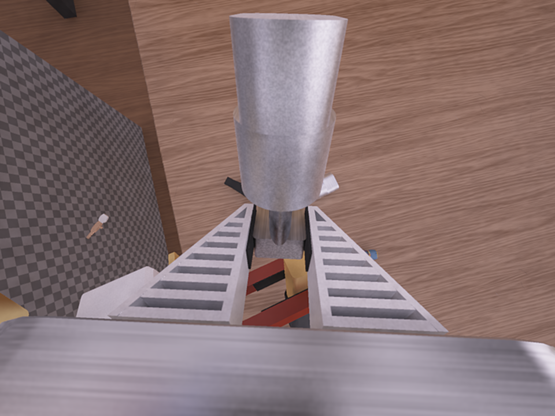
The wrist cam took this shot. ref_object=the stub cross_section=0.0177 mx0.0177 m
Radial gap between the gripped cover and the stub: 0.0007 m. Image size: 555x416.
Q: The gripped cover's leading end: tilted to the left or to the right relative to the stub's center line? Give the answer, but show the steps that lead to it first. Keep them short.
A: Leading end at (279, 239)
50 mm back along its center line: (283, 144)
If it were straight, that would be at (269, 148)
The difference has a component of 13.6 px to the right
At about 3.07 px/mm, that's 13.6 / 3.07 = 4.4 mm
Its tail end leans asin(4.4 / 50) = 5° that way, so its leading end points to the left
Answer: Left
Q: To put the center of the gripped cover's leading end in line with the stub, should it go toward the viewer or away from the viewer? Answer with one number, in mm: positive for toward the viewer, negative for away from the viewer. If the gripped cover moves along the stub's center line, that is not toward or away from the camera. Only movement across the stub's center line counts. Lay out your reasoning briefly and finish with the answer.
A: Leading end at (279, 239), stub at (301, 261)
Gap along the axis ≈ 29.2 mm
Pushed straight on, it lands at (282, 268)
Its miss has a component of 6.8 px toward the viewer
Scale that way ≈ 1.53 px/mm
Offset = 6.8 / 1.53 = 4.4 mm
Answer: -4.4
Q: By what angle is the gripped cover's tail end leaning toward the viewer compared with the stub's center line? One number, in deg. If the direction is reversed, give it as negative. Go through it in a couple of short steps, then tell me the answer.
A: If it were straight, the gripped cover would be seen about 36° from end-on
It's seen about 38° from end-on
Its tail end leans 38 - 36 = 2° away from the viewer, so its leading end points toward the viewer
Answer: -2
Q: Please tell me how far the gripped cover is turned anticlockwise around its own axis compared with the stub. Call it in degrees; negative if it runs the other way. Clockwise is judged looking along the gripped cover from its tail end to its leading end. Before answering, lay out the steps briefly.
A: Across its leading end, its midline runs from (256, 238) to (301, 240)
Matched to the stub, that would run from (257, 245) to (299, 233)
So it's rolled about 23° clockwise
Answer: -23
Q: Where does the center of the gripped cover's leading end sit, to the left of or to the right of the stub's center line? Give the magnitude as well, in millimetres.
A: Left, 11.1 mm
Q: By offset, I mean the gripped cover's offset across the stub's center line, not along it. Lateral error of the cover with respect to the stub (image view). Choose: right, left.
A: Left
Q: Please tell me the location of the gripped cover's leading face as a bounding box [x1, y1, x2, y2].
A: [254, 222, 303, 259]
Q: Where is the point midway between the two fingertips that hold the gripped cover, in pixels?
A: (280, 215)
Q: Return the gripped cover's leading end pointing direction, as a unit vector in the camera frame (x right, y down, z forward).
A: [-0.02, 0.73, 0.69]
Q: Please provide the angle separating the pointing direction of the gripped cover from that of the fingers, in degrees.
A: 90°
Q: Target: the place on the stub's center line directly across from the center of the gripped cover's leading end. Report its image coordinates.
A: (301, 231)
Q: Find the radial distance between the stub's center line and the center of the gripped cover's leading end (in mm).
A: 11.9 mm
